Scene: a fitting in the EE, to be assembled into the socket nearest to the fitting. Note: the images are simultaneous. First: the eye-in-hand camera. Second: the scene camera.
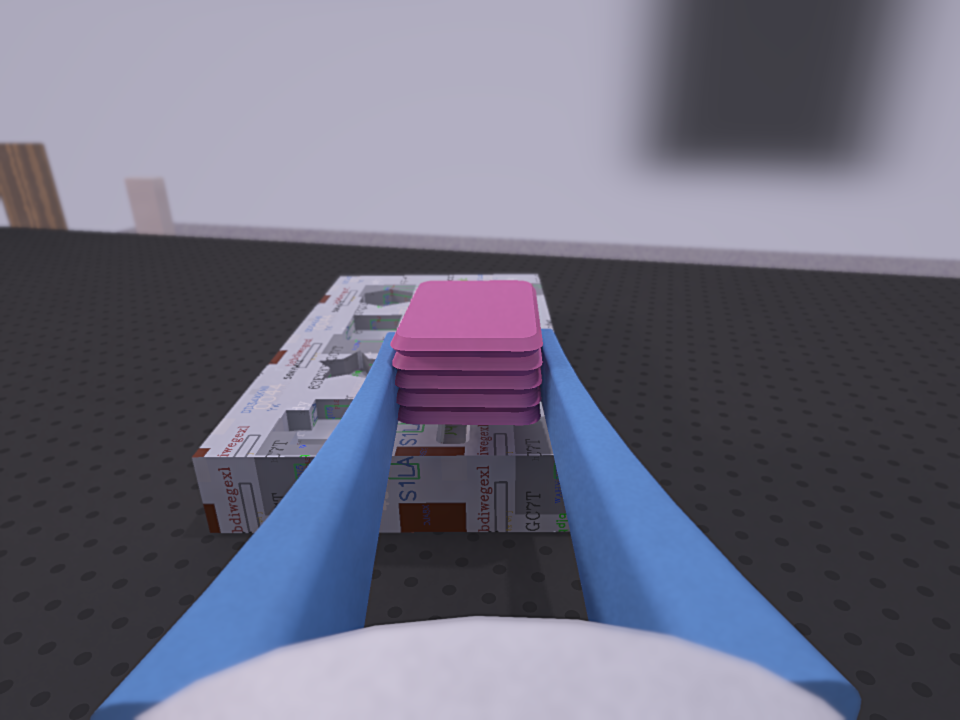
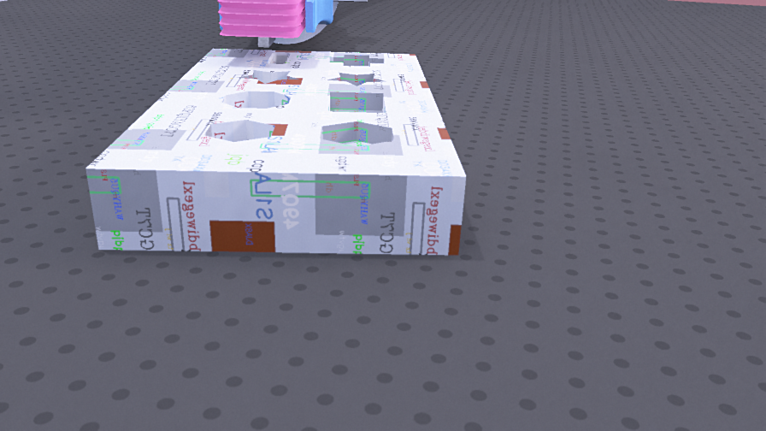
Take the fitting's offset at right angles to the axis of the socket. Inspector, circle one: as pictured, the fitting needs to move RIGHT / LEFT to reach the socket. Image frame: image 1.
Left

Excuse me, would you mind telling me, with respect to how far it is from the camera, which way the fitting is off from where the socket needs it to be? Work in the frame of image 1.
Too near the camera

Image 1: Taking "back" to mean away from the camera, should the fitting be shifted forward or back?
back

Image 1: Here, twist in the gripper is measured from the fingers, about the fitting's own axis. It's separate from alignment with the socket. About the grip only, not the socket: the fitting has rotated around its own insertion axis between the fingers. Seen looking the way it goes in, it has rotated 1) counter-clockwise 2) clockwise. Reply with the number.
2

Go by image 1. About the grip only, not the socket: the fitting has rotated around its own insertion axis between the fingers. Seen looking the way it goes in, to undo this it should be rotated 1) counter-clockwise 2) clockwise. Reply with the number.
1

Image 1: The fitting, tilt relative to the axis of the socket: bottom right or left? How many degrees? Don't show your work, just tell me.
0°

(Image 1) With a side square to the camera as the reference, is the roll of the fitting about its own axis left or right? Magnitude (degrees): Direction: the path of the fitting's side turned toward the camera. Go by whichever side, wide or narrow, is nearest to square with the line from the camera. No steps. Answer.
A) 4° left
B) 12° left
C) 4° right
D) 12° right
A
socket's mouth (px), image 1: (454, 419)
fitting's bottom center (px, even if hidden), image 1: (473, 401)
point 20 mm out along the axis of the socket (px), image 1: (452, 355)
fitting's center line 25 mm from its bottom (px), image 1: (471, 317)
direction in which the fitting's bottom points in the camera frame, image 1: [0.02, 0.92, 0.40]
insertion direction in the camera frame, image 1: [0.02, 0.92, 0.40]
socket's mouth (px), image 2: (278, 58)
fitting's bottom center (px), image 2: (267, 43)
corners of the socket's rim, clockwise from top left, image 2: (274, 52), (288, 53), (283, 63), (268, 63)
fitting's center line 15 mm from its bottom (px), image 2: (266, 10)
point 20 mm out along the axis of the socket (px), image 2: (277, 15)
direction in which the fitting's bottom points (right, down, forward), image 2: [-0.03, 0.91, 0.42]
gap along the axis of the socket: 6.7 mm
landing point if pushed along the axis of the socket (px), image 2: (267, 56)
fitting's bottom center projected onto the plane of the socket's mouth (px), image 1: (473, 422)

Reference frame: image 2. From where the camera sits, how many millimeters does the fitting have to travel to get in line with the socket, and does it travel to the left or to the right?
5.3 mm, to the right

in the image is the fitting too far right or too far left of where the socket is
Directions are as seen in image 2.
too far left

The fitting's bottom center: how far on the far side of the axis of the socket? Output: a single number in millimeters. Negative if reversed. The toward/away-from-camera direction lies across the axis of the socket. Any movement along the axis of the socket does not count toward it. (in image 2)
2.7

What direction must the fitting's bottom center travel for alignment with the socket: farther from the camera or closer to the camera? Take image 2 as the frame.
closer
